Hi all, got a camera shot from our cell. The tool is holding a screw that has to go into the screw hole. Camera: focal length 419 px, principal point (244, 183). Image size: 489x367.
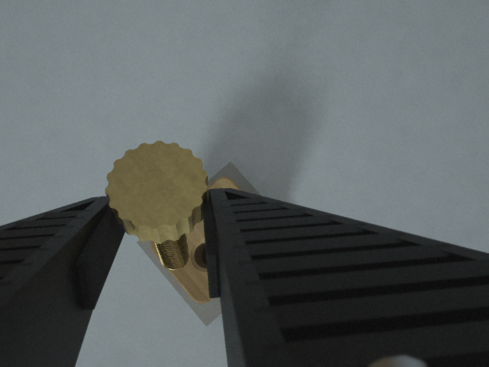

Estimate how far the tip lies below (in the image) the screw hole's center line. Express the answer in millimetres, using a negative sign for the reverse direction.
0.5

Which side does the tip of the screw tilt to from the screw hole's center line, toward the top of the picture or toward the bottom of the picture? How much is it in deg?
down, 20.3°

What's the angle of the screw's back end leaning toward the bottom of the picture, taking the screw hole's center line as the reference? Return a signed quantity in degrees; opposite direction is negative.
-20.3

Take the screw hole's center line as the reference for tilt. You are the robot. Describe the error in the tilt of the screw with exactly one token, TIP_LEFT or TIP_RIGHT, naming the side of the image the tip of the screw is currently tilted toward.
TIP_LEFT

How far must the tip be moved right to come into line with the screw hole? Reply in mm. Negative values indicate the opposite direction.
6.5

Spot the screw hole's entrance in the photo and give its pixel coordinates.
(206, 255)

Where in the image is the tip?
(174, 257)

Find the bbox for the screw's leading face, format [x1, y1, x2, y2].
[160, 243, 189, 270]

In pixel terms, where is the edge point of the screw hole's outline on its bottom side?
(206, 268)

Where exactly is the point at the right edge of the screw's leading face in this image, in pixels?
(189, 257)

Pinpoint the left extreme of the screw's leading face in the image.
(160, 256)

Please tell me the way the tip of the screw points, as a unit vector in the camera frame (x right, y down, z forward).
[-0.06, 0.50, 0.86]

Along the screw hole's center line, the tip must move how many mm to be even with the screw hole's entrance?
Unclear when looking along the axis: about 13 to 28 mm. A look from the side would help.

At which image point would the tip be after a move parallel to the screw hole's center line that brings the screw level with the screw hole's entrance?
(186, 257)

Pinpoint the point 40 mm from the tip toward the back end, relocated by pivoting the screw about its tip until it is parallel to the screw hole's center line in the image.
(135, 256)

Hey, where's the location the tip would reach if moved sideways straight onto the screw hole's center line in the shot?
(198, 255)

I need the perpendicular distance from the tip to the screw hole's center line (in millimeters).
6.5 mm
